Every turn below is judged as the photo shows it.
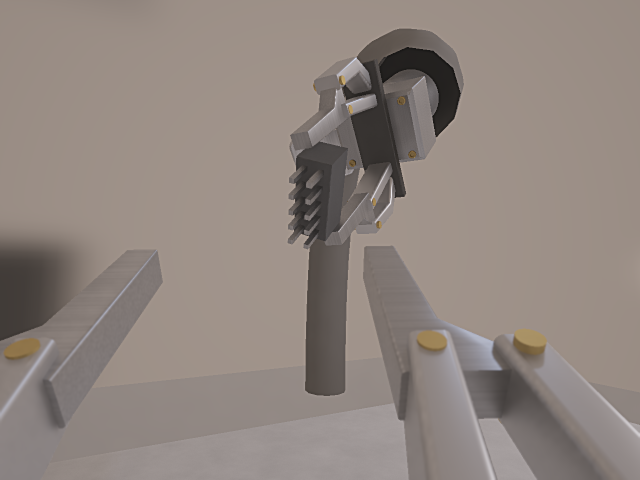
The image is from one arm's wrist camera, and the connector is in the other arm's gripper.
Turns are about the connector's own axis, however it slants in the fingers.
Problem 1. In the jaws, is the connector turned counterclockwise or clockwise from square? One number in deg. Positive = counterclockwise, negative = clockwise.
-22
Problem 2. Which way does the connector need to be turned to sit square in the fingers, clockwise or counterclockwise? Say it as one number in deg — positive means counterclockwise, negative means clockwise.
22
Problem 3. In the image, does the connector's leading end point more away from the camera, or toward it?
Toward
